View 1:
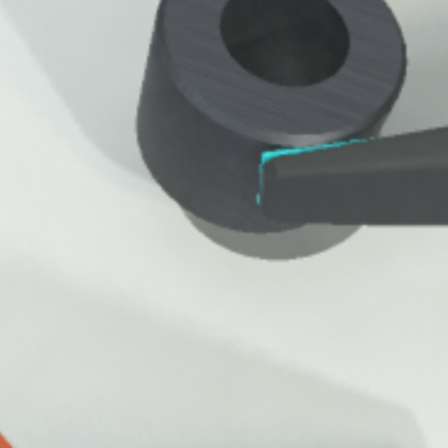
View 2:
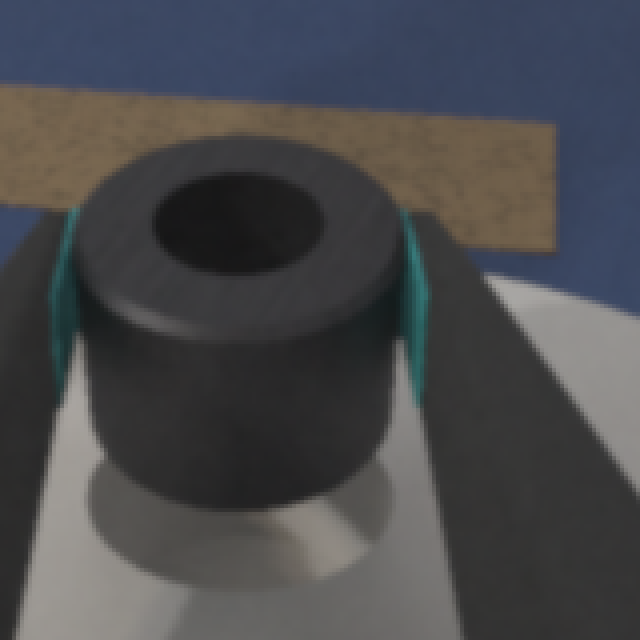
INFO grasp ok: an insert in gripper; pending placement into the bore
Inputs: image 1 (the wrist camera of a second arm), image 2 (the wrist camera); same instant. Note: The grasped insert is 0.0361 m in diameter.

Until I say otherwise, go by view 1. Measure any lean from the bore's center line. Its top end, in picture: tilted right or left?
right

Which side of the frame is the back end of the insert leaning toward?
Right
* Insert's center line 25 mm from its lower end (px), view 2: (238, 225)
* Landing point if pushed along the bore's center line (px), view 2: (240, 467)
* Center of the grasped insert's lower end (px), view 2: (240, 394)
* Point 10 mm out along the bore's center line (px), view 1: (277, 128)
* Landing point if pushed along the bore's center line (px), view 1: (251, 164)
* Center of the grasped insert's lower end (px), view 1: (249, 131)
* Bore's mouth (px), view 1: (278, 160)

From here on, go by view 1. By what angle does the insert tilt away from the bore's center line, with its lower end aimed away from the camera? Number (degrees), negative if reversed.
-1

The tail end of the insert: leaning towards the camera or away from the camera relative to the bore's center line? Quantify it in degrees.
Away, 1°
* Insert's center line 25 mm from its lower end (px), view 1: (284, 34)
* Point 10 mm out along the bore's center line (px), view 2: (240, 417)
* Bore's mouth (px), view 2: (240, 489)

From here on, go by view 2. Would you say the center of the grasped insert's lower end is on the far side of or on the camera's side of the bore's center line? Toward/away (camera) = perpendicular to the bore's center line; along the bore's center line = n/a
Far side
